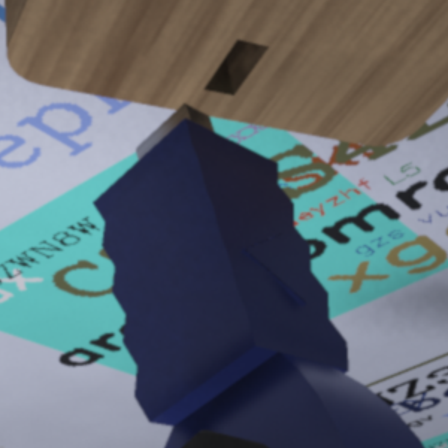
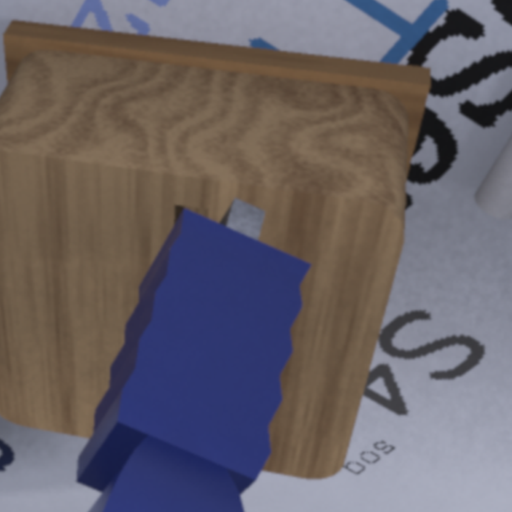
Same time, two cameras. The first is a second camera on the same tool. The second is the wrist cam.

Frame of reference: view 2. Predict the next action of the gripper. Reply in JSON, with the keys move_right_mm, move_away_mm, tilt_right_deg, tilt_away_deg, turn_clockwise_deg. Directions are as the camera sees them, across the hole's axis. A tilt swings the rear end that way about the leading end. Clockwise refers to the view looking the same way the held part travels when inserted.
{"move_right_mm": -5.7, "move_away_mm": 8.6, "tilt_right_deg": 2, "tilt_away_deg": -7, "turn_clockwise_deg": -20}
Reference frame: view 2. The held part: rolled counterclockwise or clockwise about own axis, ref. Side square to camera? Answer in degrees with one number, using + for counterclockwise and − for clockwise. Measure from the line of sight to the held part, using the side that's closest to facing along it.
-12.1
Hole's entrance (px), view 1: x=235, y=68
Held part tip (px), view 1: x=171, y=130
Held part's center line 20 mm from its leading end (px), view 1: x=208, y=252
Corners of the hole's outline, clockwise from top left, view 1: x=237, y=39, x=269, y=46, x=234, y=95, x=203, y=89
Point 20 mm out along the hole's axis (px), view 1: x=262, y=192
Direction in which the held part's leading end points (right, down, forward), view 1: [-0.28, -0.76, 0.59]
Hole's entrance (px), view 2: x=189, y=235
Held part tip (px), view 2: x=235, y=226
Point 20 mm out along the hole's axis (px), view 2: x=162, y=333
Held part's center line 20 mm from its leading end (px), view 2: x=201, y=343
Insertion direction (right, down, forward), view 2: [0.23, -0.68, 0.70]
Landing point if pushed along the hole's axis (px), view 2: x=241, y=198
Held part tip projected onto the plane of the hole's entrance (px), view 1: x=166, y=95
